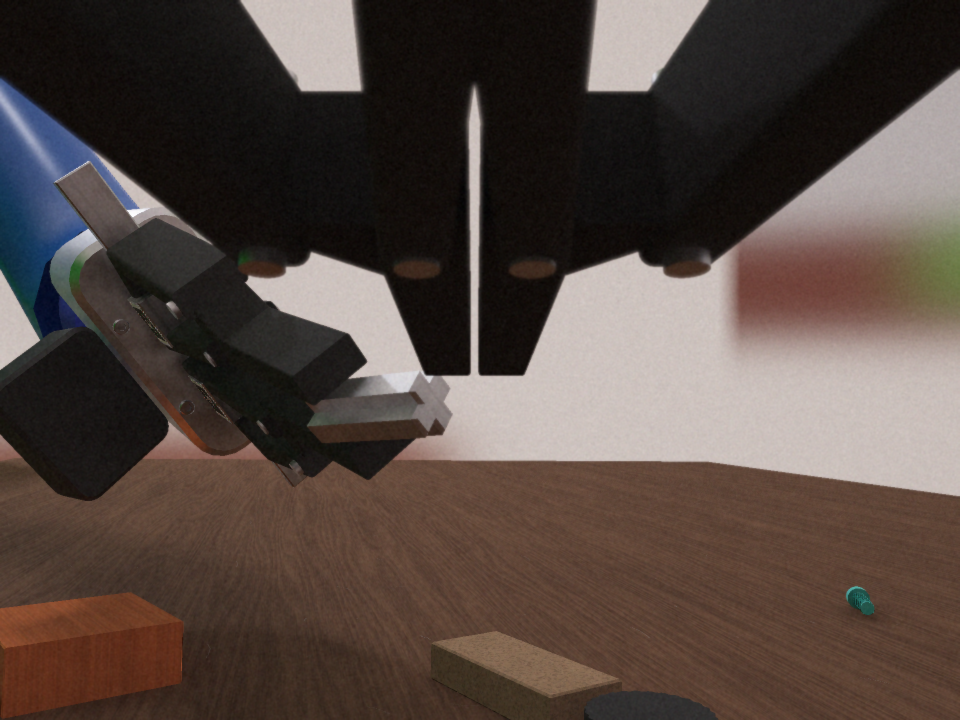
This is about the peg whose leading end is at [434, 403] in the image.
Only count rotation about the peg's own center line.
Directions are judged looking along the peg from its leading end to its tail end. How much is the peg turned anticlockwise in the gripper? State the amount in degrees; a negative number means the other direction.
8
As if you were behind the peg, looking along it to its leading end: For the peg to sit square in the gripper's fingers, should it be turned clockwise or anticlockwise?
Anticlockwise
